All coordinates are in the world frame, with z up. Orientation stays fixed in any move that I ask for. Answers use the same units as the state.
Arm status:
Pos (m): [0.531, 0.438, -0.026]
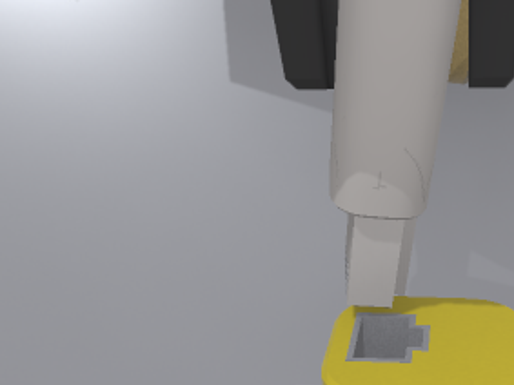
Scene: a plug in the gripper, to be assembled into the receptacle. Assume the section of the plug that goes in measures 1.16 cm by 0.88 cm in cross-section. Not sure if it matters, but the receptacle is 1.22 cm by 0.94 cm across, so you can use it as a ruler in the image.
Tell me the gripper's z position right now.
-0.026
